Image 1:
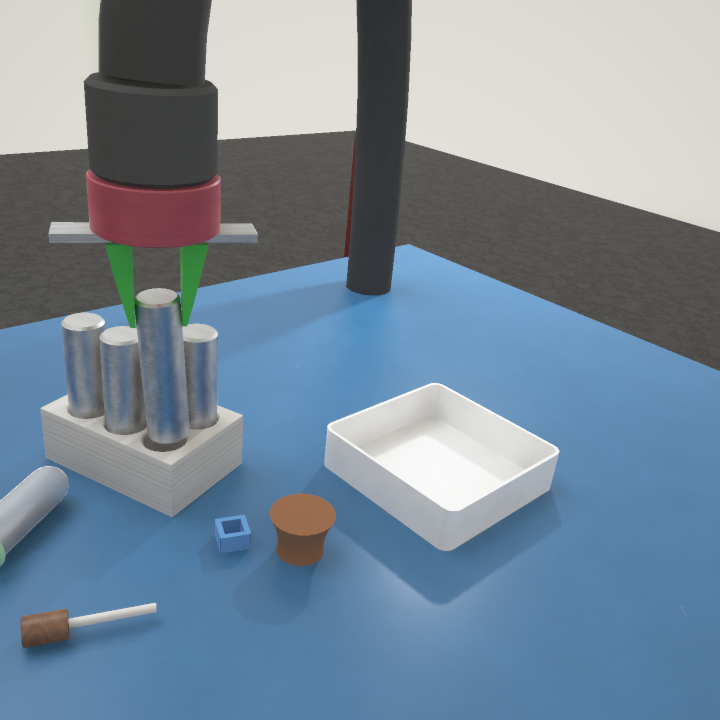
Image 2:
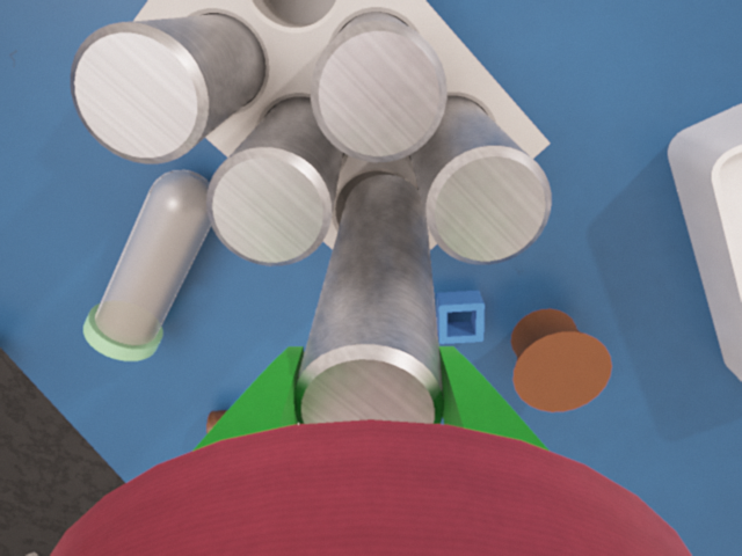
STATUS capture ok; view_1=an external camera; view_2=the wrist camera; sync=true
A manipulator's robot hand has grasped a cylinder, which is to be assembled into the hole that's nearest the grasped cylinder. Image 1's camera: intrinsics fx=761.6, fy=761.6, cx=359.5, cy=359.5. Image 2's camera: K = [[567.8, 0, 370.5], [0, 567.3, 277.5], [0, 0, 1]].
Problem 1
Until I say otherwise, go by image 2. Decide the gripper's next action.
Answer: Tilt the cylinder's back end 3 degrees right, pivoting on its tip. Move the cylinder 0.0031 m left and 0.0009 m to the far side. Then guide it straight in.
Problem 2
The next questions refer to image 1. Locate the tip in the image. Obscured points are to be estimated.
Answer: (168, 433)
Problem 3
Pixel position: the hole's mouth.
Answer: (164, 438)
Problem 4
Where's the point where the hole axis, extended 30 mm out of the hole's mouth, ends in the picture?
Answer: (163, 401)
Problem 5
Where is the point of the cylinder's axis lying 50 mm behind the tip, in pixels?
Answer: (163, 371)
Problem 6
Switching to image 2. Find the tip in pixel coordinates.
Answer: (385, 212)
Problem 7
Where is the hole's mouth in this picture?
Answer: (376, 212)
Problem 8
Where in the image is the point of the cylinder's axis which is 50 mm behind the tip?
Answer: (379, 279)
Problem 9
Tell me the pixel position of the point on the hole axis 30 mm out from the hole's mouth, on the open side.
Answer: (377, 245)
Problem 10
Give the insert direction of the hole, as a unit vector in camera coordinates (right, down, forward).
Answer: [0.00, -0.44, 0.90]
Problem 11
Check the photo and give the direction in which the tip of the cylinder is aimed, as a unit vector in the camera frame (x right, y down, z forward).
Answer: [0.05, -0.46, 0.89]
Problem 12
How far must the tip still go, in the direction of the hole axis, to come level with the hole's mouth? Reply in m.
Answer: 0.0032 m
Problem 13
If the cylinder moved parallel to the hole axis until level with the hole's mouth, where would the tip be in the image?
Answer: (385, 209)
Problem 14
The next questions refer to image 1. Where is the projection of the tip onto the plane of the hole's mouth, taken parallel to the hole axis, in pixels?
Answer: (169, 437)
